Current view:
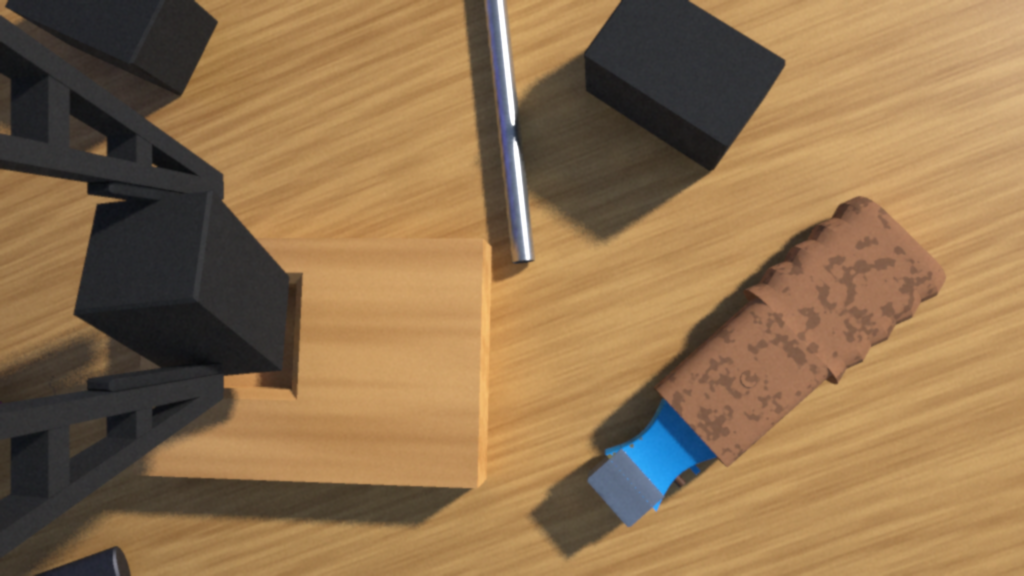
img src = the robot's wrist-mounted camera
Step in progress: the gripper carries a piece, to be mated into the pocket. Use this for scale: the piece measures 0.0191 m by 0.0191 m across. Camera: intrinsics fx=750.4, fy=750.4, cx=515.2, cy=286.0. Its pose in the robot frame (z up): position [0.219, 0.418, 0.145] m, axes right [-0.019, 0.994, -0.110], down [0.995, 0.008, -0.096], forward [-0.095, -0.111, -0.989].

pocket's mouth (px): [239, 335]
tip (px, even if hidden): [238, 328]
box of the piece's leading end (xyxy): [186, 280, 287, 377]
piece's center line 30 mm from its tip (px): [150, 255]
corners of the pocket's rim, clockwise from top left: [192, 281], [292, 282], [287, 389], [185, 387]
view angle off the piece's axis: 34.3°
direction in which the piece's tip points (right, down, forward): [0.11, 0.42, 0.90]
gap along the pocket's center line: 8.5 mm
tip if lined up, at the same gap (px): [217, 333]
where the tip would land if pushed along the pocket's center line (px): [258, 330]
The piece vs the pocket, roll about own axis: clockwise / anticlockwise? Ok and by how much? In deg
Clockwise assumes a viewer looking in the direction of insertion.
anticlockwise, 6.6°
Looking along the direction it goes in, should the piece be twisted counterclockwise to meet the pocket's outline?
No.
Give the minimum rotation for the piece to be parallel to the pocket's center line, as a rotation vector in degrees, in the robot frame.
[-1, 19, 0]
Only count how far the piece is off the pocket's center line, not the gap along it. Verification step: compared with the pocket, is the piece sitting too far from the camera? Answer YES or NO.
NO
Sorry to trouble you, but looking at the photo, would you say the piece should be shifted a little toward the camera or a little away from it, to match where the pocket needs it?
away
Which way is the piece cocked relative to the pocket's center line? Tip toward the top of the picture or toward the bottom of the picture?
down
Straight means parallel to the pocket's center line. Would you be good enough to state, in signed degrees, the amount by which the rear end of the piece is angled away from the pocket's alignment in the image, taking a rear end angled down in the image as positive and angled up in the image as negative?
-19.3°
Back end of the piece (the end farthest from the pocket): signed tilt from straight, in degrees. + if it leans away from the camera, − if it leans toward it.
2.1°
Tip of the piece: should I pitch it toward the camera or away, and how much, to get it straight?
Away, 2.1°
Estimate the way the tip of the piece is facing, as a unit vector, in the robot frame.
[0.33, 0.02, -0.94]
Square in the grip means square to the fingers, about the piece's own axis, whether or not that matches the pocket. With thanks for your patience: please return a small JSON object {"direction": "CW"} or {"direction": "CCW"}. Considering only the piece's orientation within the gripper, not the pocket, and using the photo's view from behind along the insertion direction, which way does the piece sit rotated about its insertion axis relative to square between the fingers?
{"direction": "CCW"}
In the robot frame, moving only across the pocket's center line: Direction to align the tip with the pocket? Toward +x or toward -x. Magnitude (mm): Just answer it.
+x, 1.1 mm
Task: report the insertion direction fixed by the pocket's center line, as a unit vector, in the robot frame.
[0.00, 0.00, -1.00]
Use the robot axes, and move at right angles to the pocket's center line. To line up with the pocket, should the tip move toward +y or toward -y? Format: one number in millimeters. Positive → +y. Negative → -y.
-4.0
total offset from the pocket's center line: 4.1 mm
